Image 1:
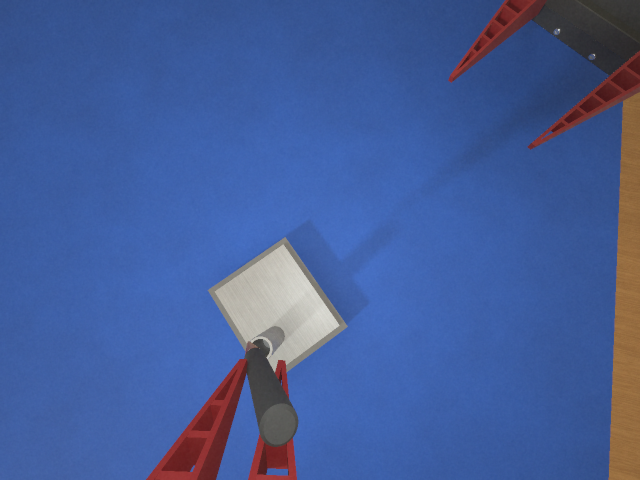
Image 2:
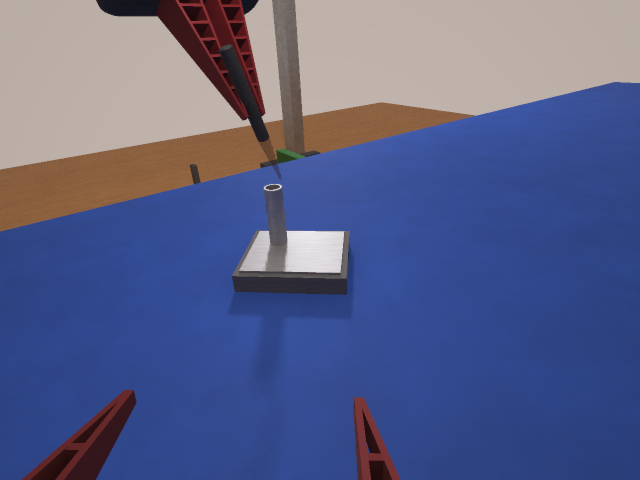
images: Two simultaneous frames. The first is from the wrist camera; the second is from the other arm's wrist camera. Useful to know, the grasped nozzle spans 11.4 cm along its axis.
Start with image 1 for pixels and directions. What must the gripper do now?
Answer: Swing the grasped nozzle's tail end 18.8 degrees left, pivoting on its leading end. Move the grasped nozzle 0.6 cm right and 0.5 cm down in the image. Then slide it straight in.
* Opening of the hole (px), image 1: (260, 349)
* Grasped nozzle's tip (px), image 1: (248, 342)
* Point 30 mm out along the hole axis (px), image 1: (248, 359)
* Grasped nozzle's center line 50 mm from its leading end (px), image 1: (256, 362)
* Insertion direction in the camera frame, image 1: [0.01, 0.19, 0.98]
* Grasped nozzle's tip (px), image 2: (280, 178)
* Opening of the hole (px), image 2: (272, 187)
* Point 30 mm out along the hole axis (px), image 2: (269, 154)
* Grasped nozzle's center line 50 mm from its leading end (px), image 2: (259, 129)
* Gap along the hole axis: 0.7 cm
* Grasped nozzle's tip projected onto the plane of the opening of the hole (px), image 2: (281, 186)
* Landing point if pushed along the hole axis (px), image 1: (251, 340)
